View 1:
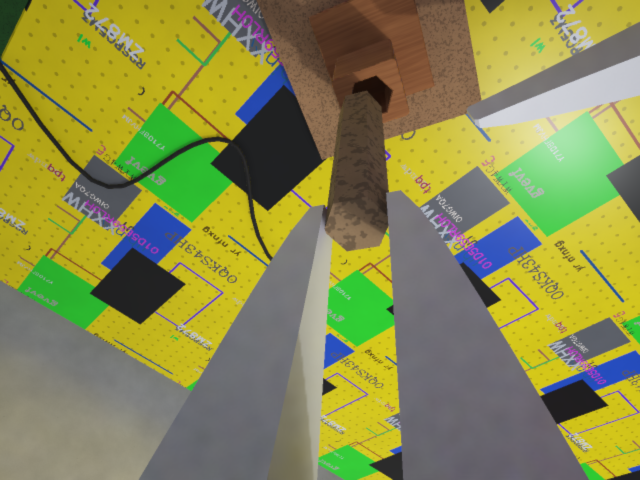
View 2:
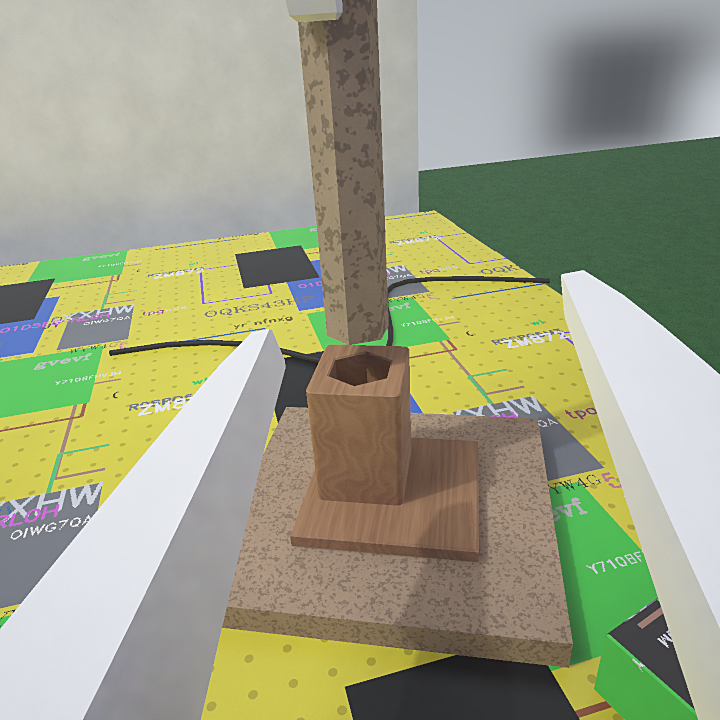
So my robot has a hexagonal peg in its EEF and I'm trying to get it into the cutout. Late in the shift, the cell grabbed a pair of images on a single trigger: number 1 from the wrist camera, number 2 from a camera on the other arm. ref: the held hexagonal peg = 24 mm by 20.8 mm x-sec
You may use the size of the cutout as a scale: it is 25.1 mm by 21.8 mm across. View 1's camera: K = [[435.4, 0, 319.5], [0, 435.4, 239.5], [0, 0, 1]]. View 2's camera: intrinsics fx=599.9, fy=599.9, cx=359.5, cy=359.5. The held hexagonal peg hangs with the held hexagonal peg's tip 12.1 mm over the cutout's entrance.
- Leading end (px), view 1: (359, 111)
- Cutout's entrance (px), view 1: (370, 97)
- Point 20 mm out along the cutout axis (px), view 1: (371, 110)
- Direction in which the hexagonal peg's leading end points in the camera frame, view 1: [0.08, -0.59, 0.80]
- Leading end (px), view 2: (358, 330)
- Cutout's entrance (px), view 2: (360, 367)
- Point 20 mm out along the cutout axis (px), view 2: (357, 319)
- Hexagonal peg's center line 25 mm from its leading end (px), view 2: (354, 267)
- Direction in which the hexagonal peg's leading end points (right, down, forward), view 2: [0.06, 0.87, 0.48]
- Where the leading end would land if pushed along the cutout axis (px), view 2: (359, 358)
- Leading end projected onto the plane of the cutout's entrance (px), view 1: (360, 104)
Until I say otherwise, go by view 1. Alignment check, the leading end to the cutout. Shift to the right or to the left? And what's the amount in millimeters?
6.2 mm right
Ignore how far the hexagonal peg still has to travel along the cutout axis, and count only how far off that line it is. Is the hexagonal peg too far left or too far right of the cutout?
left
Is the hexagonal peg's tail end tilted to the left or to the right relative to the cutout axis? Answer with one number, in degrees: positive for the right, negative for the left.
0
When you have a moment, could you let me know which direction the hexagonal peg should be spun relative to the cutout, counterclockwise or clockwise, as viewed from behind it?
Counterclockwise
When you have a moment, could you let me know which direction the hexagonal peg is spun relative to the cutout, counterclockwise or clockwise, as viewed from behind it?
Clockwise
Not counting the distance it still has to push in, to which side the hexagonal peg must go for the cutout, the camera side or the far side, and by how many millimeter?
To the camera side, 3.4 mm.
